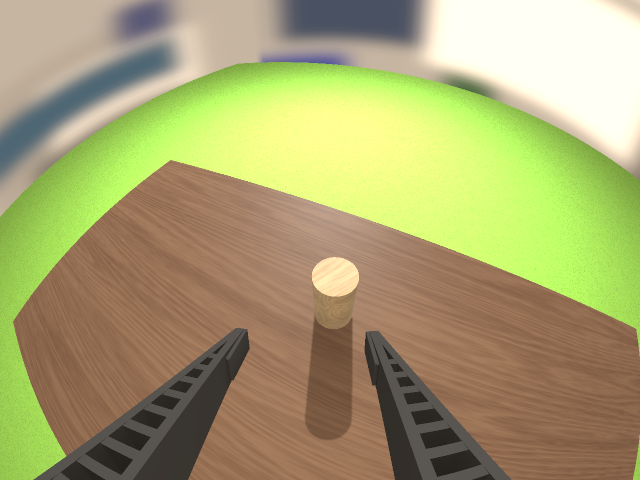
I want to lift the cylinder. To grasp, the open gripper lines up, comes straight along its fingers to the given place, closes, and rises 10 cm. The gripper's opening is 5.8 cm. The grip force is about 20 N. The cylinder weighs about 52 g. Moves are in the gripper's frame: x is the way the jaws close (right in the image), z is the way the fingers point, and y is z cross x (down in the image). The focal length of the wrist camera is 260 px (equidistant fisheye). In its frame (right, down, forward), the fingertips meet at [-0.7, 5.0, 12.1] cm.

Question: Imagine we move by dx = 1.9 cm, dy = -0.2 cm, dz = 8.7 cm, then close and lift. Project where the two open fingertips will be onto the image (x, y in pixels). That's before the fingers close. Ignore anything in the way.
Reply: [301, 283] and [373, 283]

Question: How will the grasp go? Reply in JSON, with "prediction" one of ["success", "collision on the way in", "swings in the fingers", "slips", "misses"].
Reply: {"prediction": "misses"}

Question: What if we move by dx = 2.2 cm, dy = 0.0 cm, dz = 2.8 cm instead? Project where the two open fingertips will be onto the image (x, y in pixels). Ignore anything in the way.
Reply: [297, 317] and [395, 316]

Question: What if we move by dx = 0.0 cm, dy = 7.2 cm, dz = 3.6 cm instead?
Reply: [273, 395] and [351, 397]

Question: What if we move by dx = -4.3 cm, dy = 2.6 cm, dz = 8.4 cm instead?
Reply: [231, 313] and [297, 316]

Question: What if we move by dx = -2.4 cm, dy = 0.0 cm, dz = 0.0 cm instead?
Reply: [205, 334] and [315, 341]
